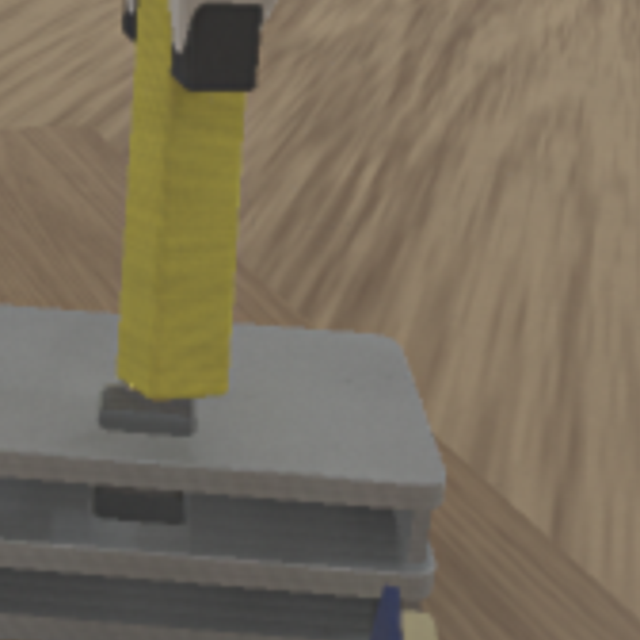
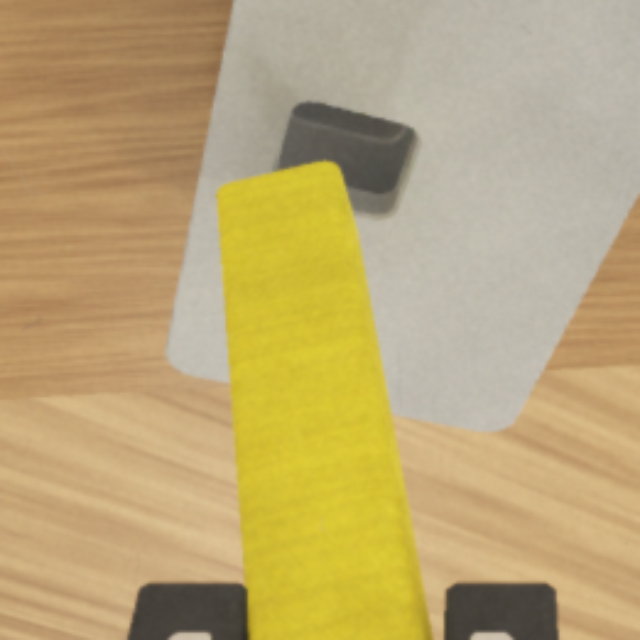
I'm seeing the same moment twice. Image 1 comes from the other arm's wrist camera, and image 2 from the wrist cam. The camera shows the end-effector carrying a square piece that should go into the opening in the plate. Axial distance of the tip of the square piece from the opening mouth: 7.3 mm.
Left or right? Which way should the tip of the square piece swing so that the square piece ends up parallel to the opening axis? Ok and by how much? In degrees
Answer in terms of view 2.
12° right
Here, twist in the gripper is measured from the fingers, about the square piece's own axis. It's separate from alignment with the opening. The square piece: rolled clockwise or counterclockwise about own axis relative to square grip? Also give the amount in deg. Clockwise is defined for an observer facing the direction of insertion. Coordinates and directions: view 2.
7° counterclockwise
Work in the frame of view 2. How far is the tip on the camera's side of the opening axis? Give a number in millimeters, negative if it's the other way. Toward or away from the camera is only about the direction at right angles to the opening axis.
-3
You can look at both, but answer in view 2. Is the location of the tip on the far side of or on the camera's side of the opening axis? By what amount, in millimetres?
3 mm to the far side
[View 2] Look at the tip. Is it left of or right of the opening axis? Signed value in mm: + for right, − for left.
-6
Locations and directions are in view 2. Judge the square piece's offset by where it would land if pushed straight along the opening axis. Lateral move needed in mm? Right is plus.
6 mm
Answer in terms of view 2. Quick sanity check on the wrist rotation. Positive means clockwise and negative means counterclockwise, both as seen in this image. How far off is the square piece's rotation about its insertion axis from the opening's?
-25°
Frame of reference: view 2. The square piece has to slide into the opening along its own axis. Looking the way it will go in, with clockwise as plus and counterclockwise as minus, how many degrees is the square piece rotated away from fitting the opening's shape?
-25°
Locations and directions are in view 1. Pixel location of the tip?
(171, 387)
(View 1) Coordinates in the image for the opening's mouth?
(147, 409)
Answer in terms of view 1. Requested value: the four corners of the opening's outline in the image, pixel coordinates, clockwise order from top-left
(101, 383), (192, 390), (195, 436), (98, 428)
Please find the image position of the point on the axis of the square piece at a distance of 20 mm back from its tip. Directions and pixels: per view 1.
(178, 270)
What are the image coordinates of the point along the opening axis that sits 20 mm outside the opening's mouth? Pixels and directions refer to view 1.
(155, 302)
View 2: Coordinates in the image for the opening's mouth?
(344, 163)
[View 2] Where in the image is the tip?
(288, 210)
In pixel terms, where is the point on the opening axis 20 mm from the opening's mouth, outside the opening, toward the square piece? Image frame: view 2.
(329, 271)
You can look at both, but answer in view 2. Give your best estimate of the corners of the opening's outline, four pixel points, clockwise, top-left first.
(294, 99), (422, 131), (390, 221), (270, 193)
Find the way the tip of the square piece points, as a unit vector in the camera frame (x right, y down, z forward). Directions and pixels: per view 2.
[-0.21, -0.71, 0.67]
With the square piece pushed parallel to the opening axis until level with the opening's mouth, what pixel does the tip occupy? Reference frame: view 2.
(295, 173)
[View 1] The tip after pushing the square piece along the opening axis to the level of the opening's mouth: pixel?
(167, 426)
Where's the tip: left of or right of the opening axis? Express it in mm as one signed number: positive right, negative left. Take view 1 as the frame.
4
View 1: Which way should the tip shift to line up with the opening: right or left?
left
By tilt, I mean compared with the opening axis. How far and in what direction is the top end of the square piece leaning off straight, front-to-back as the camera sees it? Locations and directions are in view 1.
12° away from the camera
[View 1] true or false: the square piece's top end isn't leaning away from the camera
false
